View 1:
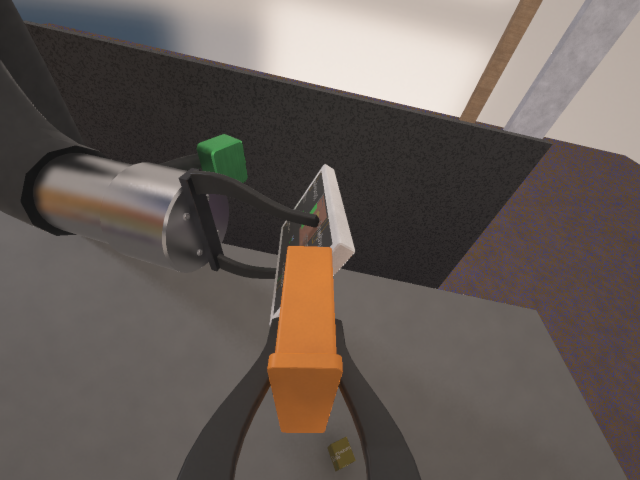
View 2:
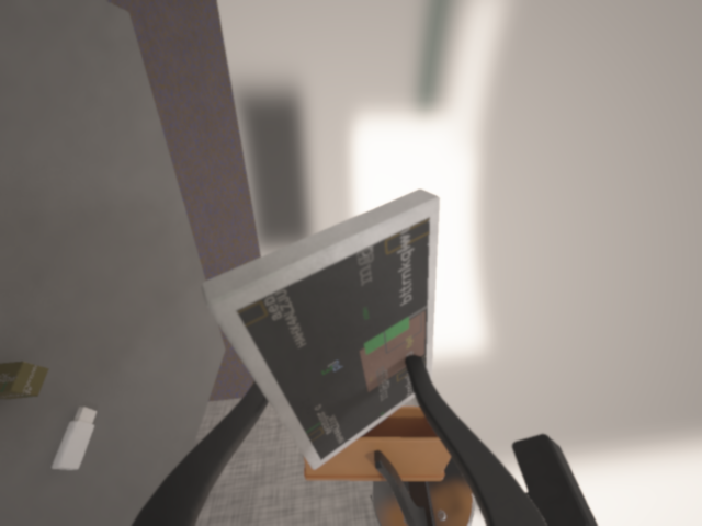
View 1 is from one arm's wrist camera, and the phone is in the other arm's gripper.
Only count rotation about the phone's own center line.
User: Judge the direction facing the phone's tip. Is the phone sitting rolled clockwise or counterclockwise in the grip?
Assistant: clockwise
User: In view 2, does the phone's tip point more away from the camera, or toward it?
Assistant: away
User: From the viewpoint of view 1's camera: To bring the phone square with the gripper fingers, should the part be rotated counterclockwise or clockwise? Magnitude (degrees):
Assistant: 31 deg counterclockwise
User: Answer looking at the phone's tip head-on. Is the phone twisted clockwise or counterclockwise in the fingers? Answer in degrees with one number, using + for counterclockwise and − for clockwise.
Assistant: -31
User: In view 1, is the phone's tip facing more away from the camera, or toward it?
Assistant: toward
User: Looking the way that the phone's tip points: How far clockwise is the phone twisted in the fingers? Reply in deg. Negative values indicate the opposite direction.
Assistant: -31
